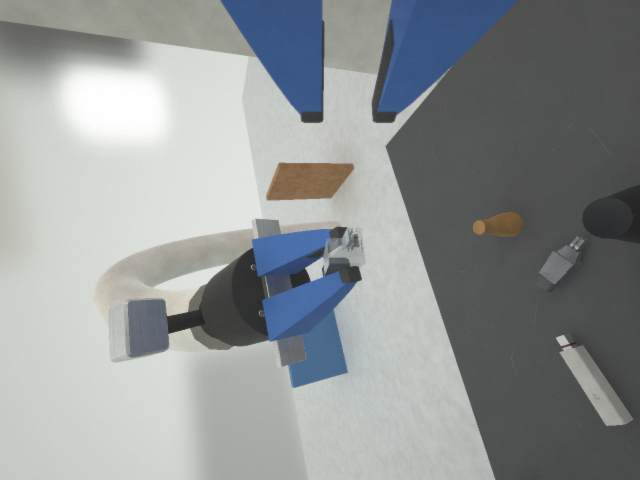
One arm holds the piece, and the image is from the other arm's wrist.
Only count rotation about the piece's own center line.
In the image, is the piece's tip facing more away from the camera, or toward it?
toward

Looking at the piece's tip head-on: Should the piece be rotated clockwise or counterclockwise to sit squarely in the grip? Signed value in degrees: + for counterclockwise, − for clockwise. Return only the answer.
10
